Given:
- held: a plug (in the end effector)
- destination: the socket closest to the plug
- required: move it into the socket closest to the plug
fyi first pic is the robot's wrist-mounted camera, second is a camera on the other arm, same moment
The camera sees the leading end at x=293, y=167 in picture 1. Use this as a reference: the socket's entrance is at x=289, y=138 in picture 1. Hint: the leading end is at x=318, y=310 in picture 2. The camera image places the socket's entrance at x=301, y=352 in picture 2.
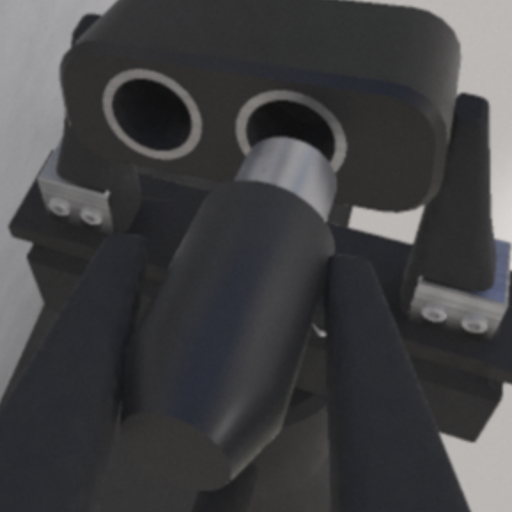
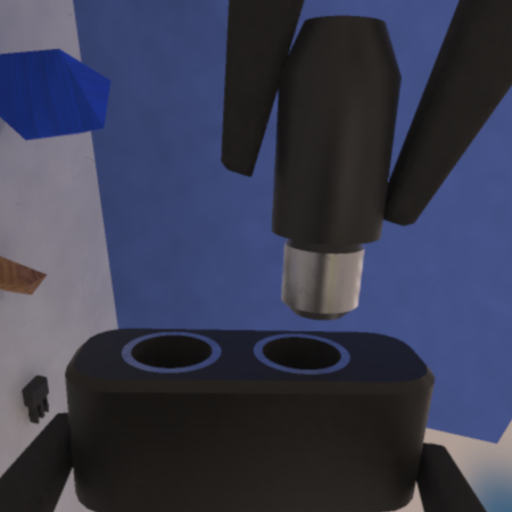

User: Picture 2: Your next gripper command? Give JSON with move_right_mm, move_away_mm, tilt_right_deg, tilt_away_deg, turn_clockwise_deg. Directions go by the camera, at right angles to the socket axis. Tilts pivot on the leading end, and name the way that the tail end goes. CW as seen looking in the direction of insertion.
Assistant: {"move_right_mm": -2.3, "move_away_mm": -1.5, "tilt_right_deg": 0, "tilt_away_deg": 1, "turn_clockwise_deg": 0}
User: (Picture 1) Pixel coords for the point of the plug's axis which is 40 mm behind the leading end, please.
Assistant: x=192, y=411
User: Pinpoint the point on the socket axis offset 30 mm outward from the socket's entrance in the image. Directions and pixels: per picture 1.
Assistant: x=226, y=282
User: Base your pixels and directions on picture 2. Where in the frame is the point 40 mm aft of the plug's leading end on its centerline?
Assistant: x=341, y=58
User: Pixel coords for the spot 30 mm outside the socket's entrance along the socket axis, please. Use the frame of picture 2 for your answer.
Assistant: x=315, y=180
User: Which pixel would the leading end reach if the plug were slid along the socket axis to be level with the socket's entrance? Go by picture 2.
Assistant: x=314, y=350
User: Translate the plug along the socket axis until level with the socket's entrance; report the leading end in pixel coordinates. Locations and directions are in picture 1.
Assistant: x=306, y=136
